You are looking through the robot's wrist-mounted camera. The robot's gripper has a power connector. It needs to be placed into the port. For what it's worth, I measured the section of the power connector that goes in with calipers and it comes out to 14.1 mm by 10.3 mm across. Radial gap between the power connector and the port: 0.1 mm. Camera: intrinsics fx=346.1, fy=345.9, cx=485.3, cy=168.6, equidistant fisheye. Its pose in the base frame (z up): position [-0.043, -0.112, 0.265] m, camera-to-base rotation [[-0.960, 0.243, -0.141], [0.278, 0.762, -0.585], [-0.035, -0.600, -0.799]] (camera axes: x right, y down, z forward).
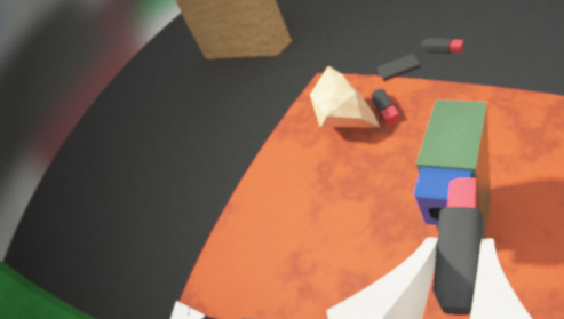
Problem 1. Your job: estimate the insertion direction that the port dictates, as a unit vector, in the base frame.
[-0.39, -0.92, 0.00]

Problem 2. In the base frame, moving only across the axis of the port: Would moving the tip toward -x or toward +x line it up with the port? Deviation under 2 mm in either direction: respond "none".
+x

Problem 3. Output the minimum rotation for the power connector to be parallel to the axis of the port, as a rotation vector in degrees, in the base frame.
[-2, 1, -6]

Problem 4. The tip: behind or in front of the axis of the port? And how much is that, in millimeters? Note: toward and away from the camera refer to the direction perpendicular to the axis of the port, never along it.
42 mm in front

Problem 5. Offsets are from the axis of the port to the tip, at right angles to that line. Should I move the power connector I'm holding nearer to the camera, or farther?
I should move it farther.

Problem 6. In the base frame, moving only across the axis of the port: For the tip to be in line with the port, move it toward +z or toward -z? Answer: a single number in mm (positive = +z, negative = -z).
-39

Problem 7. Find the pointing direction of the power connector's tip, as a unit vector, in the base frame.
[-0.29, -0.96, -0.05]

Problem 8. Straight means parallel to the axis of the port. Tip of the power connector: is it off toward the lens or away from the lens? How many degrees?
Away from the lens, 4°

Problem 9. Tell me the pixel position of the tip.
(463, 188)

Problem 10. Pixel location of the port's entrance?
(439, 214)

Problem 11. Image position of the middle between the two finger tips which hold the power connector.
(460, 245)

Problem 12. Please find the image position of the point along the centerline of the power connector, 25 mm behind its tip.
(460, 242)

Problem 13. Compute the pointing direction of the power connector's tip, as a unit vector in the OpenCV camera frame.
[0.02, -0.77, 0.64]

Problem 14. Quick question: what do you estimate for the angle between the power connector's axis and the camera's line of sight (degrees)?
54

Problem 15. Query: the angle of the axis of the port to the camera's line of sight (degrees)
62

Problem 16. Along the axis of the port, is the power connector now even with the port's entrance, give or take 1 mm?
No

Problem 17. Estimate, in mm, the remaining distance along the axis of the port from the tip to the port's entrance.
8 mm

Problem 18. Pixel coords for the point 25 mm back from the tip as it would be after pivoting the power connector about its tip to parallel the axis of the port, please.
(453, 243)

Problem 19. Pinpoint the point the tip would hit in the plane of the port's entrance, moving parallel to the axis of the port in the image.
(466, 173)
